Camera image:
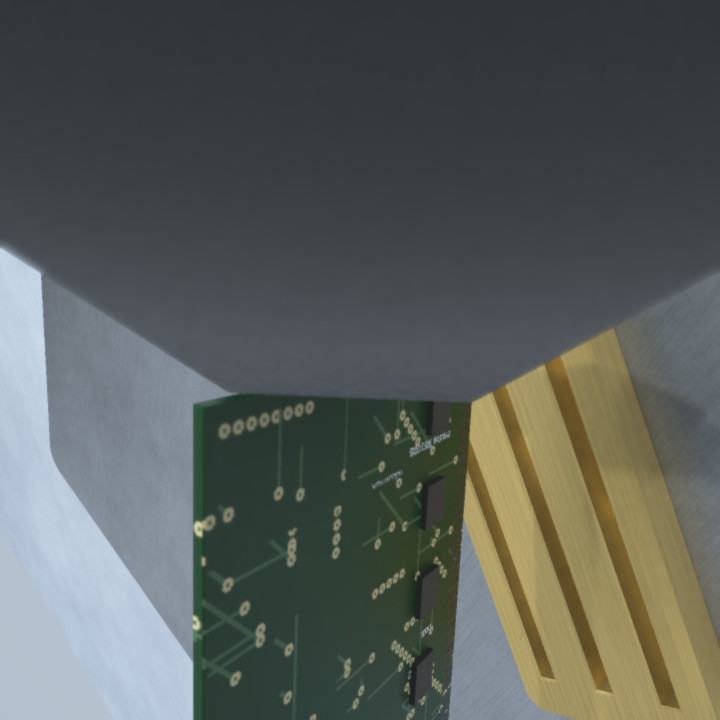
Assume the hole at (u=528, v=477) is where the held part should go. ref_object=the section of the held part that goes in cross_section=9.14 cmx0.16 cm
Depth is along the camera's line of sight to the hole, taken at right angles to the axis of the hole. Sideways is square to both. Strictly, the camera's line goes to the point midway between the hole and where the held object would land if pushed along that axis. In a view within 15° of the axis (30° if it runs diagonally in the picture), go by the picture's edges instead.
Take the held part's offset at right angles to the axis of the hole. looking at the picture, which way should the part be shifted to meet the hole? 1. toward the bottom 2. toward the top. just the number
2
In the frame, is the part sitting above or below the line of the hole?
Below
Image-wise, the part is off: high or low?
Low
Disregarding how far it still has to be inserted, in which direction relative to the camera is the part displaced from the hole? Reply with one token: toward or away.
away
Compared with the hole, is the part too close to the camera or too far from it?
Too far
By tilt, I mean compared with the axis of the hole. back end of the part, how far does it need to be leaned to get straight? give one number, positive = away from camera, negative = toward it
+17°
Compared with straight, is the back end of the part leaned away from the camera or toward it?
Toward the camera
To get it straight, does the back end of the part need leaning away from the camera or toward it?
Away from the camera
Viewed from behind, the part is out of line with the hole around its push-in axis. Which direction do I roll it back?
Counterclockwise
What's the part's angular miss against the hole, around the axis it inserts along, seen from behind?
20 degrees clockwise
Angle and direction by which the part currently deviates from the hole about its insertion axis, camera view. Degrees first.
20° clockwise
